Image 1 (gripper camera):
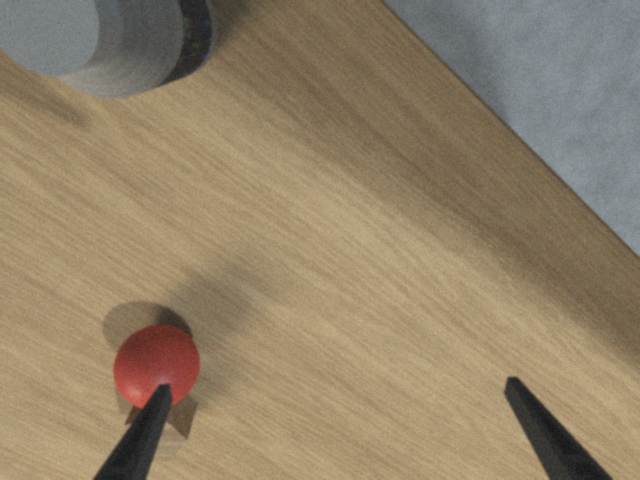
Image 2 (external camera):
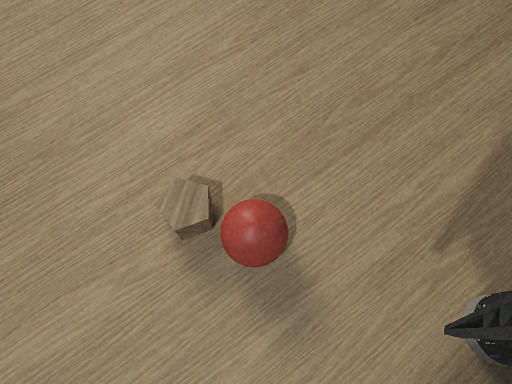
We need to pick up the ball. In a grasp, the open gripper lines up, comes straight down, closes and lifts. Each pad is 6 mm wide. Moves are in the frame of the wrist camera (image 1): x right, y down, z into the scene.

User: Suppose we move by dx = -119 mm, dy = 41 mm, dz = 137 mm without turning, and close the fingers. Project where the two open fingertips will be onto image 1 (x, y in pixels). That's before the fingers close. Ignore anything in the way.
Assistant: [48, 382] and [214, 378]

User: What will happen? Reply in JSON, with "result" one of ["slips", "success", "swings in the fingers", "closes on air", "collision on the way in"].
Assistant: {"result": "success"}

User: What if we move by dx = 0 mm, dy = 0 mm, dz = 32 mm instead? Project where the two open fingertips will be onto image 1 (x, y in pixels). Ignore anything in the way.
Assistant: [201, 361] and [469, 356]

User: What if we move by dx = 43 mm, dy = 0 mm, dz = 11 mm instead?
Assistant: [321, 380] and [625, 374]

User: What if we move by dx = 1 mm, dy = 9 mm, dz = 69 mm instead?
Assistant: [225, 360] and [444, 356]
